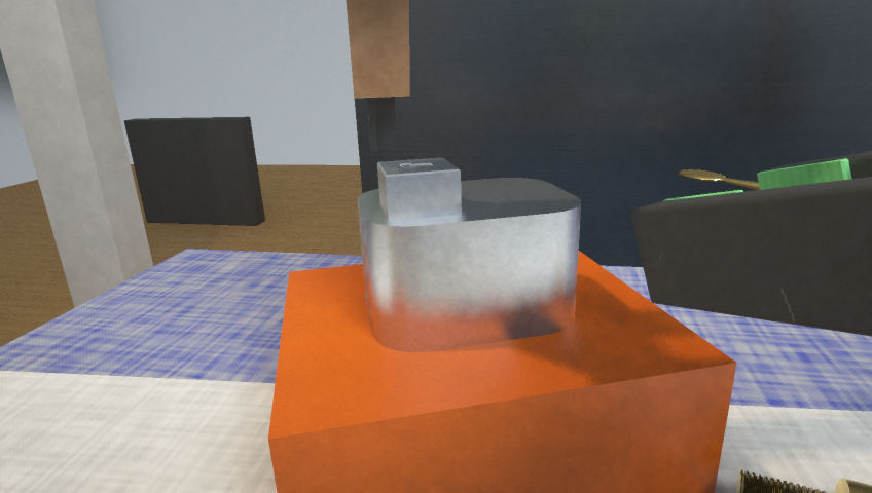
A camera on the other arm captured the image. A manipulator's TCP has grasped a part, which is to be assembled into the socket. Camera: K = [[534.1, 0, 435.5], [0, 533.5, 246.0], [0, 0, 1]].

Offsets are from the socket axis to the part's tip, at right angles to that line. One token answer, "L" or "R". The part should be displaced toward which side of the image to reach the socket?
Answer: R

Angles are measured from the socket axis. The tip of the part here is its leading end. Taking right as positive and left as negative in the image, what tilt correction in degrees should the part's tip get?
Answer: 2°

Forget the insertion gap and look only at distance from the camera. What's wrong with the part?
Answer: Too far from the camera.

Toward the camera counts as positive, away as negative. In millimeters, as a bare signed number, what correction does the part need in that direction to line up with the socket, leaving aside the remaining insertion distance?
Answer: 5.2

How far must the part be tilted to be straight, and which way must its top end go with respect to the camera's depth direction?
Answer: 24 degrees, top end away from the camera

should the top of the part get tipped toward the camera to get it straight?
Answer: no

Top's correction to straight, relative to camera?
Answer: 24° away from the camera.
